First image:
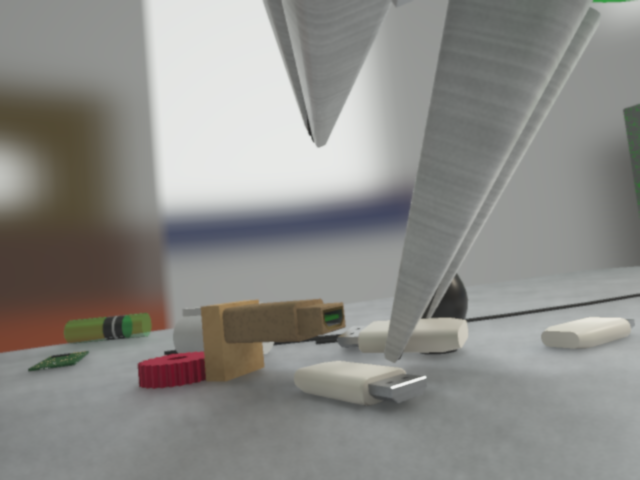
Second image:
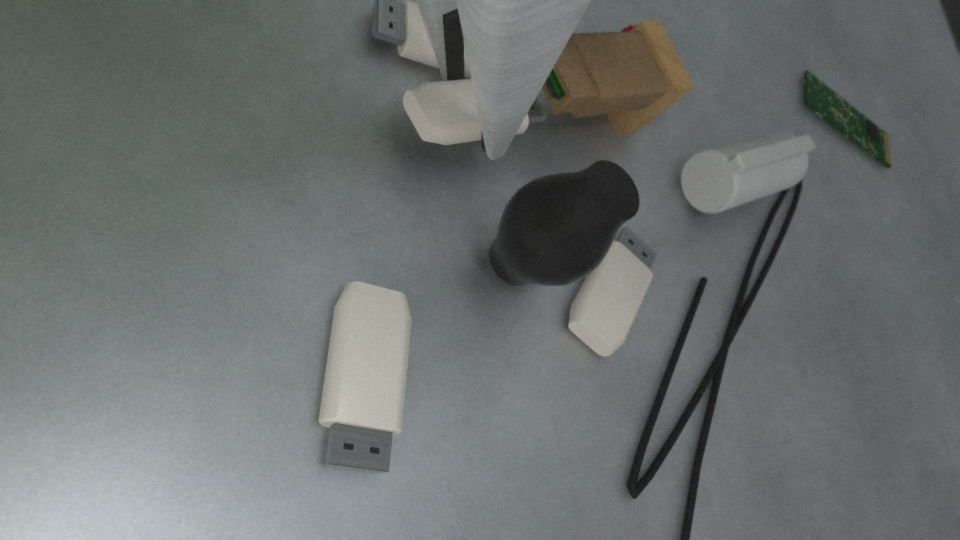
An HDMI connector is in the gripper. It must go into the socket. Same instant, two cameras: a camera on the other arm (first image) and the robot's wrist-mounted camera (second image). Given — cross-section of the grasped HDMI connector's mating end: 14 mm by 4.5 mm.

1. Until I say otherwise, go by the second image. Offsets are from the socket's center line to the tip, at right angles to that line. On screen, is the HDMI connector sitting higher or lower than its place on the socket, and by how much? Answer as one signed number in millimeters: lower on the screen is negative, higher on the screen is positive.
-6.5 mm
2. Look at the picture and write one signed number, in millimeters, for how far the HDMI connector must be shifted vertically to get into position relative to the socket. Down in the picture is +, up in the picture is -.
-6.5 mm
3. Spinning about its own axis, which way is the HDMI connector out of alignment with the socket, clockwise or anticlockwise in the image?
It's out anticlockwise.
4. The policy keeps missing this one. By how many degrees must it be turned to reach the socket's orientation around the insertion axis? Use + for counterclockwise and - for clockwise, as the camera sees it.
-8.5°
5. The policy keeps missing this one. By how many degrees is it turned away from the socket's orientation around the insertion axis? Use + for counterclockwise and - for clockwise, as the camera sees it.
8.5°
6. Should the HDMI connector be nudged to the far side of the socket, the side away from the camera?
No
